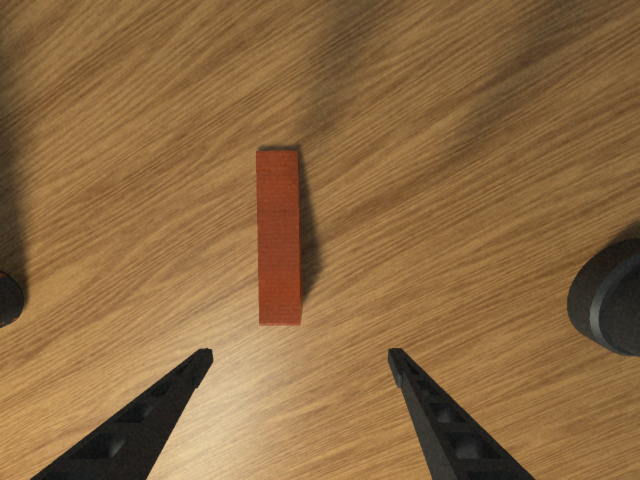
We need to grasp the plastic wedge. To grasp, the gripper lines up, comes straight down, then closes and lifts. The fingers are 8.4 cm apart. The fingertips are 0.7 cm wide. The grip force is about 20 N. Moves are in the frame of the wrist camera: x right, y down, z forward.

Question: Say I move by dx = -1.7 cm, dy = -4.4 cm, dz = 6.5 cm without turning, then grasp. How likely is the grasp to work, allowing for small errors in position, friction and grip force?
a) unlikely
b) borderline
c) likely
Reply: c

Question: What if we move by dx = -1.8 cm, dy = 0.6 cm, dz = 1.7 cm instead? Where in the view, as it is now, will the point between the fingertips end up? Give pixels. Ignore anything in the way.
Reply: [269, 351]

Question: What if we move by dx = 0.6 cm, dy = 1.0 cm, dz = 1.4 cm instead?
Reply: [312, 360]

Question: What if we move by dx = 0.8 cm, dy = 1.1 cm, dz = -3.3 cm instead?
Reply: [316, 433]

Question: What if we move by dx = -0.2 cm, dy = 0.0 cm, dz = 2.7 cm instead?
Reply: [301, 332]

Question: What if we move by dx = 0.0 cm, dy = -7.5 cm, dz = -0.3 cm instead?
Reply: [299, 196]

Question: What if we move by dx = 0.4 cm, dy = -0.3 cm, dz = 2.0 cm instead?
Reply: [310, 331]

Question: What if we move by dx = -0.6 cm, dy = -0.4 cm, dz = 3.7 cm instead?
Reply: [295, 320]

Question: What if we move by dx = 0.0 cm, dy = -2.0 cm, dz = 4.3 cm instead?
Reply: [305, 293]
